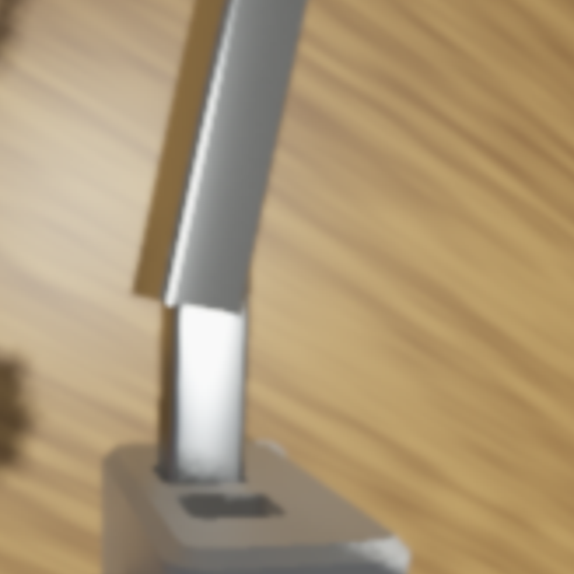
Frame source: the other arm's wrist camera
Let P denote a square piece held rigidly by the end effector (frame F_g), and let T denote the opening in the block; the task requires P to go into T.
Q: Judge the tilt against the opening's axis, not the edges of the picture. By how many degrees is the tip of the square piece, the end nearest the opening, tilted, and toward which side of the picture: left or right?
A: 10° to the left
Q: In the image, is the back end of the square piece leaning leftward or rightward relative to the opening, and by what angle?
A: Rightward, 10°
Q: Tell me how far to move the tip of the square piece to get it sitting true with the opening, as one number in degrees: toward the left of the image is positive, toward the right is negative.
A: -10°
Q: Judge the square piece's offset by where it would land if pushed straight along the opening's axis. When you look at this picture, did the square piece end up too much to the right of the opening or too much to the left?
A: left
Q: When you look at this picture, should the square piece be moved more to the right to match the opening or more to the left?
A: right
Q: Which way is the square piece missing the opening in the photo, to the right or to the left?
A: It's missing it to the left.
